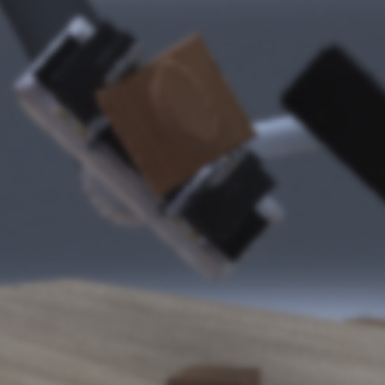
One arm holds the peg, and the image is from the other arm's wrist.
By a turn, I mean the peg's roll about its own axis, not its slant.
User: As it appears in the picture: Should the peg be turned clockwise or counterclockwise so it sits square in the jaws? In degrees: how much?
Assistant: Counterclockwise, 16°

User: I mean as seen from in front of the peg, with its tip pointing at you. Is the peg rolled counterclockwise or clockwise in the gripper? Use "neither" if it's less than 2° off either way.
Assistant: Clockwise

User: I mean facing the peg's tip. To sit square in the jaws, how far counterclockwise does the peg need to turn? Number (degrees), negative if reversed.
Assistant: +16
